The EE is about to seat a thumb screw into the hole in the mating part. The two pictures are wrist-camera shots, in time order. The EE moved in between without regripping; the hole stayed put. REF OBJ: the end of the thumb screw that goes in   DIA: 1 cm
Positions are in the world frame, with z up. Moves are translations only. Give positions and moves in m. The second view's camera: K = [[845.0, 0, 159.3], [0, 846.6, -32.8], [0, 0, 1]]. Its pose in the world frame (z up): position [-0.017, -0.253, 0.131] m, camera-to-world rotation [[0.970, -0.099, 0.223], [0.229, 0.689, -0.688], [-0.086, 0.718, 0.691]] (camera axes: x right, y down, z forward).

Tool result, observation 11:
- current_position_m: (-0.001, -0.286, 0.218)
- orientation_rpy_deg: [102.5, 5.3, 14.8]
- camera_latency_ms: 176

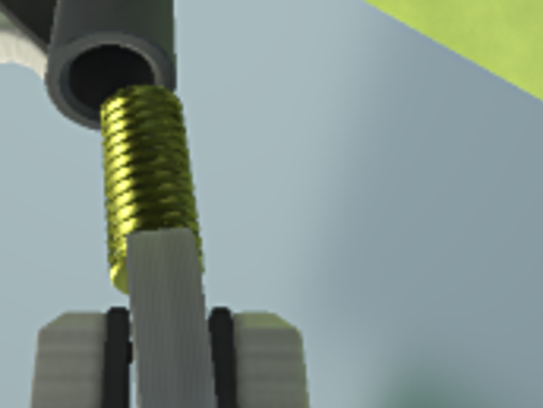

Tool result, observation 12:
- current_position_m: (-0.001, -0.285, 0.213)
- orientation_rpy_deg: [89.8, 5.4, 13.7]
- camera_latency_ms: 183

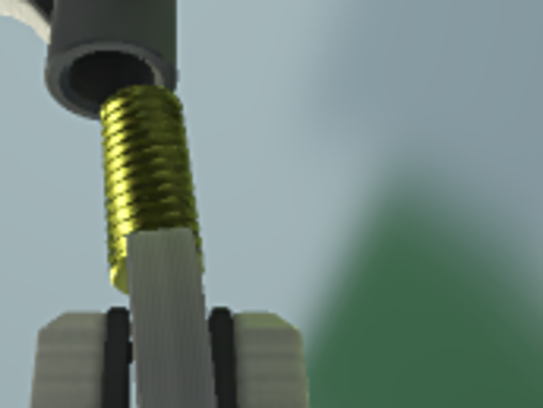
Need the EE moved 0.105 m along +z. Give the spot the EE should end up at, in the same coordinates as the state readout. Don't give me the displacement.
(-0.001, -0.285, 0.318)
